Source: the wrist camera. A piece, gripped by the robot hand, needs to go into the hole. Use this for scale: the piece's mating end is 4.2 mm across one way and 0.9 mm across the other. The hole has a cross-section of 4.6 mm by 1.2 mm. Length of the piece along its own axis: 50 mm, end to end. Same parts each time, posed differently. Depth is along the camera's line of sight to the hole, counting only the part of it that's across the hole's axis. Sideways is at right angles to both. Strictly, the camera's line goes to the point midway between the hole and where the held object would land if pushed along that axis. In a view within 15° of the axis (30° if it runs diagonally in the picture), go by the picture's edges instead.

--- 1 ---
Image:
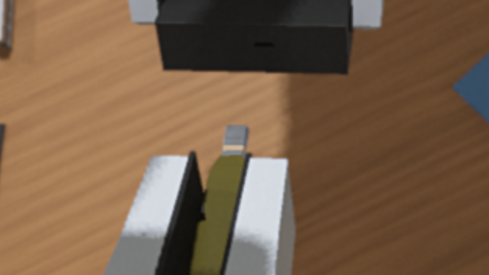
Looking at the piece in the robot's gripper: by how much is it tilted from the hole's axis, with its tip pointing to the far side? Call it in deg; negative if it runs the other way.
-6
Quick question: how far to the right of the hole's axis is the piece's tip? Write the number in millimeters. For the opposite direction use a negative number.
-0.7
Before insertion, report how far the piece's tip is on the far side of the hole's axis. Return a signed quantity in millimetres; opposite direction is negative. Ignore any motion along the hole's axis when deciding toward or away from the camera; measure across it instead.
-2.4
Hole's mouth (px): [263, 44]

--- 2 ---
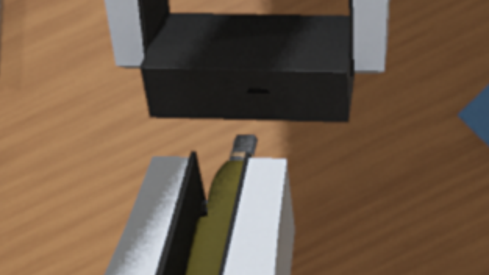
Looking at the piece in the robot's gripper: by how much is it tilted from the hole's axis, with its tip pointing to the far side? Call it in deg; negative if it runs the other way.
0
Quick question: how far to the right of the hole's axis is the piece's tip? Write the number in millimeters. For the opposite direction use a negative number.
0.0
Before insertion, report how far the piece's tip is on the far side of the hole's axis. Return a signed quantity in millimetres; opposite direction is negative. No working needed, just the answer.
0.0
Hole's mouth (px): [258, 91]

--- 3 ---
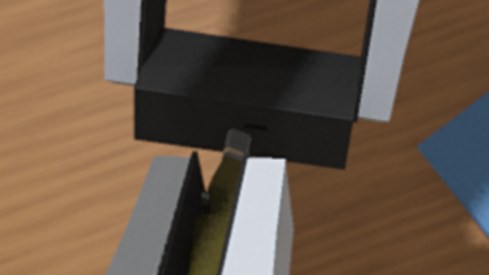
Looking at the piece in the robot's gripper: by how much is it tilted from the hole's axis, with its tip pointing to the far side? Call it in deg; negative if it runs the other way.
-2
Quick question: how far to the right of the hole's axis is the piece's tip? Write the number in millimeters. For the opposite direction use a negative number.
-2.3
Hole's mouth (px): [256, 127]

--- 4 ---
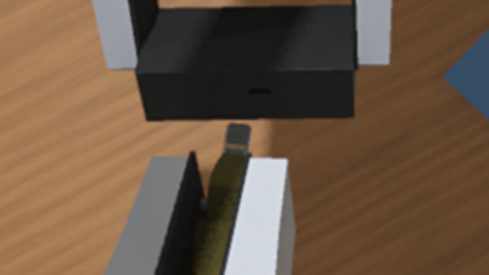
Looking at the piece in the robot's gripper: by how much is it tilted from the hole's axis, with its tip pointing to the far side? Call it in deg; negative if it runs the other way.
-5
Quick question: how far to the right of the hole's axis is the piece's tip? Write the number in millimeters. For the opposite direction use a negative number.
-2.6
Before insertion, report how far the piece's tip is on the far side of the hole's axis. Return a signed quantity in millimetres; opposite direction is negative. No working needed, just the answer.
1.5
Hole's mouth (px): [259, 91]

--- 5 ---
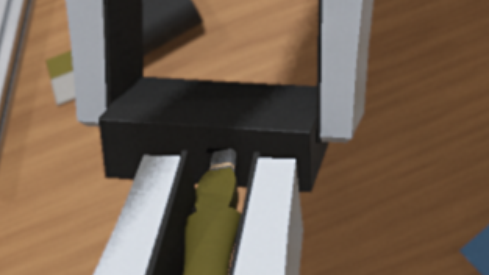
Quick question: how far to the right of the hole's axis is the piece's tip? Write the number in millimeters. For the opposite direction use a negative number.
1.0
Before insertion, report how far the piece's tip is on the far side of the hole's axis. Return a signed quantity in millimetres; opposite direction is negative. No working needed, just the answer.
-1.4
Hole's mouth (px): [217, 151]

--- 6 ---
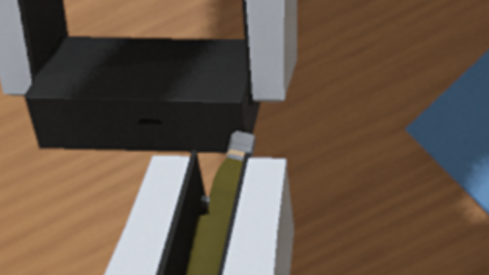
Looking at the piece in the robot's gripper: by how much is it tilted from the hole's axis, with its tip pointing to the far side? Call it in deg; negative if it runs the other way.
-1
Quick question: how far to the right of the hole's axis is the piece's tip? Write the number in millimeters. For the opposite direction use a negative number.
16.1
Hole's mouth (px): [149, 121]

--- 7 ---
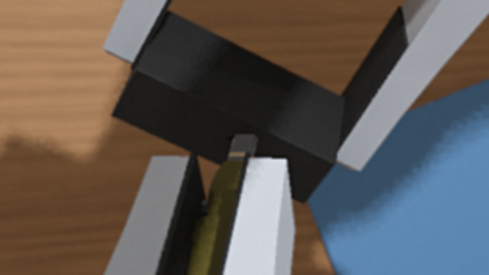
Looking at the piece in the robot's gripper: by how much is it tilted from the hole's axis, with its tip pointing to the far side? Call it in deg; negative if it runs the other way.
0
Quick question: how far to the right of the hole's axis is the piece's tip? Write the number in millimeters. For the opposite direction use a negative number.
0.7
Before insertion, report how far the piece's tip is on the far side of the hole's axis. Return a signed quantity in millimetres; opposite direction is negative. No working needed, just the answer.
-2.0
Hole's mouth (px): [239, 142]

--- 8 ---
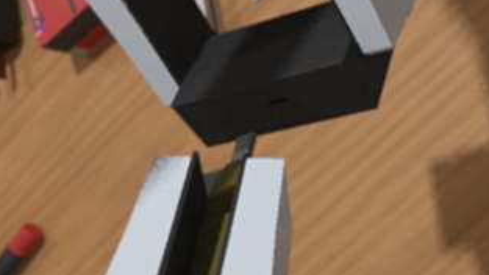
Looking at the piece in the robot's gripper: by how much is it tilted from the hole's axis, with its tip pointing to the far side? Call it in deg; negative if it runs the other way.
11
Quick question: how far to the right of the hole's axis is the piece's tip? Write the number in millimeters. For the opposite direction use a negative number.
-2.8
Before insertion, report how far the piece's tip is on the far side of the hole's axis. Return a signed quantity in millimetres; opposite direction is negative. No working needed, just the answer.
2.9
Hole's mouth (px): [277, 101]
